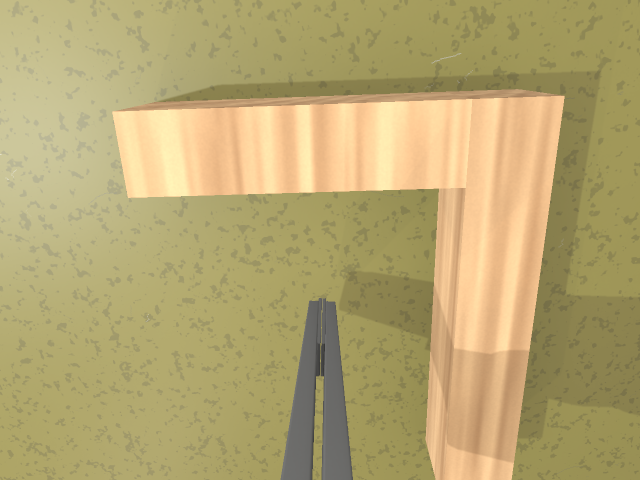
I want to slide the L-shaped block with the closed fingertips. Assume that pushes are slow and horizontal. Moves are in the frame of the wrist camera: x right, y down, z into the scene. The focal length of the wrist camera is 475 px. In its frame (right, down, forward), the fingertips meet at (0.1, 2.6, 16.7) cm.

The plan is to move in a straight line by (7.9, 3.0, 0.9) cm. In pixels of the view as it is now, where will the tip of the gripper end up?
(534, 390)

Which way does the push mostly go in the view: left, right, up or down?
right

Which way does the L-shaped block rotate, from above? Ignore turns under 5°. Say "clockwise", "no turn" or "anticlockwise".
anticlockwise

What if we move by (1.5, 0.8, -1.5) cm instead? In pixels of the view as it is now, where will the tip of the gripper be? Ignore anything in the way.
(368, 348)
